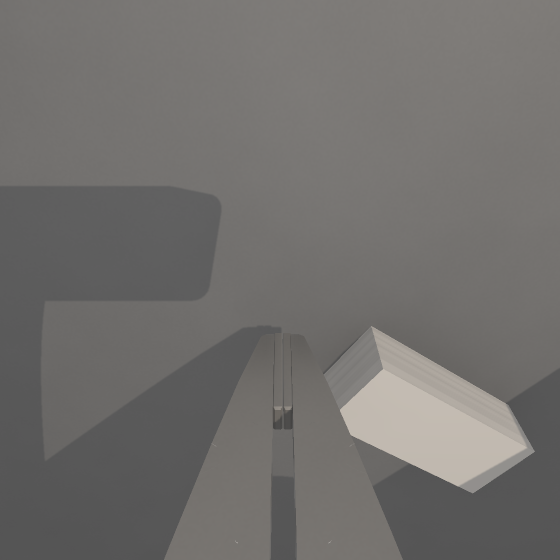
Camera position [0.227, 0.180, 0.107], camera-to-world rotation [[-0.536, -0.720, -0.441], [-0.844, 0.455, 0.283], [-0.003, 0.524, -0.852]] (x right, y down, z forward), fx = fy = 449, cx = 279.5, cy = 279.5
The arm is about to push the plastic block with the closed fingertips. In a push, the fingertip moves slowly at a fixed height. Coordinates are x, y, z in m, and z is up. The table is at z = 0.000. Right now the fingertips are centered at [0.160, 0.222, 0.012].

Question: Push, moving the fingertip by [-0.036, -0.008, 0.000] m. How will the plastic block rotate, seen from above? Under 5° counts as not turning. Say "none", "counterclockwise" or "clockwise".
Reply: counterclockwise

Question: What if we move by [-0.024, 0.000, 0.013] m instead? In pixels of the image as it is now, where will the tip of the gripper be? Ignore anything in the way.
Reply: [330, 430]

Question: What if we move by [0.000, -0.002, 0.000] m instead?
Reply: [287, 340]
